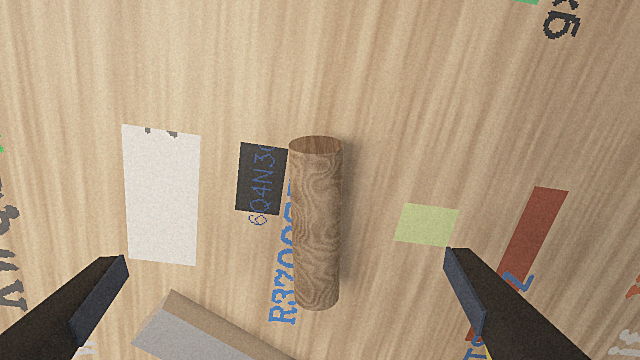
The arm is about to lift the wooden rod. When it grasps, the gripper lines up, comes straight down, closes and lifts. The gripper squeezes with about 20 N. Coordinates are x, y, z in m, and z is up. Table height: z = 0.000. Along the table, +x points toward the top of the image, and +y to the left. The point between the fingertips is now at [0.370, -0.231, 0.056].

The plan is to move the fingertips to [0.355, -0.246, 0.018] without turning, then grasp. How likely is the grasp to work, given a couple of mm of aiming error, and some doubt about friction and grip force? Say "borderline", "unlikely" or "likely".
borderline
